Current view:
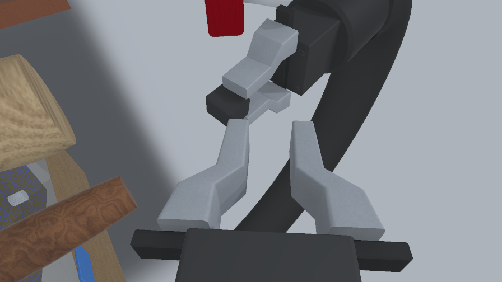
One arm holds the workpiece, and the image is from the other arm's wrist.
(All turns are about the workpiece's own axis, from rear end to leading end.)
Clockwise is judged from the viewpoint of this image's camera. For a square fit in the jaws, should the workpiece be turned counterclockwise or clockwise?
counterclockwise
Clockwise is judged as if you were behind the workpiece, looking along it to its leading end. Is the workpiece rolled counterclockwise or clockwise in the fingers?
counterclockwise
